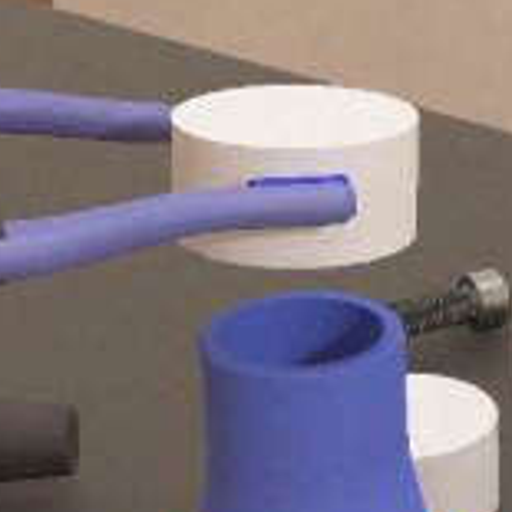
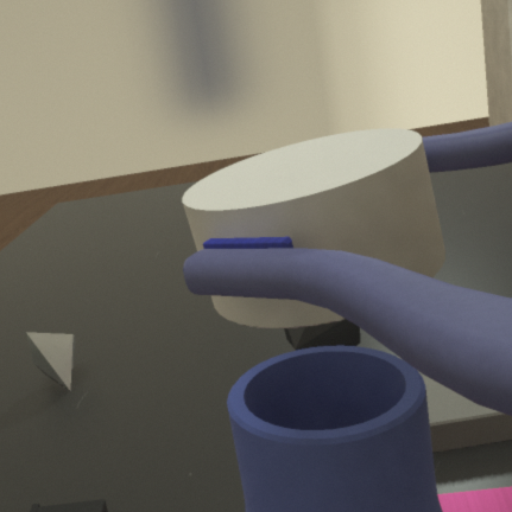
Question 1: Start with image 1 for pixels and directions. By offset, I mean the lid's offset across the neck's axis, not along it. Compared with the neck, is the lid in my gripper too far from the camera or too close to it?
It's too close to the camera.
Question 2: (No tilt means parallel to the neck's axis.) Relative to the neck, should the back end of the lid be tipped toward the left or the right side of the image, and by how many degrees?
Toward the left side, 3 degrees
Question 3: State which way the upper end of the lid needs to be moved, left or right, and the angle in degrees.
Left, 3 degrees
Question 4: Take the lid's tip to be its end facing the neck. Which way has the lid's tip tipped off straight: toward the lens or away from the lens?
Toward the lens, by 5°.
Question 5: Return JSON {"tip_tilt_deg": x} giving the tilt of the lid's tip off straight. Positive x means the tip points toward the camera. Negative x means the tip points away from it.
{"tip_tilt_deg": 5}
